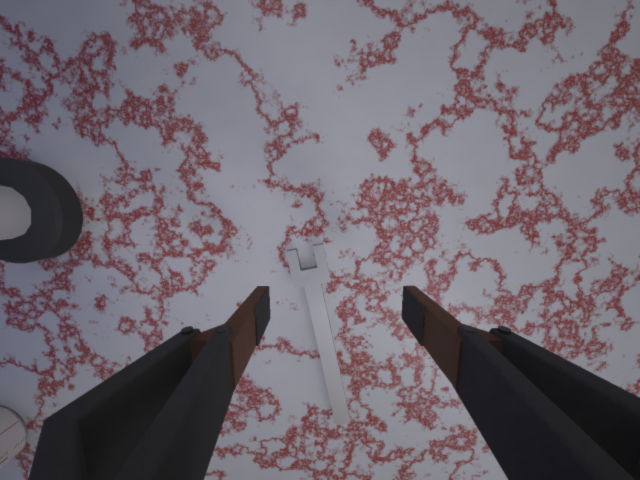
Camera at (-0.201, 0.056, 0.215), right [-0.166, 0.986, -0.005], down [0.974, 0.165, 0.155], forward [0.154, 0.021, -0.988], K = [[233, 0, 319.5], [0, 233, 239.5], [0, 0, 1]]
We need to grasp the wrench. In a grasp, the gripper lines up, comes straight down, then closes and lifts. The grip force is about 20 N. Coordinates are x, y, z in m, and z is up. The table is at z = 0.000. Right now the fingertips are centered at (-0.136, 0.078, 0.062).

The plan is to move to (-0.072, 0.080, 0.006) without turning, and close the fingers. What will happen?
It's held firmly, and lifts cleanly.

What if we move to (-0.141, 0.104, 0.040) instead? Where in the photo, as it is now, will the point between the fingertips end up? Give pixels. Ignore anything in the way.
(368, 289)
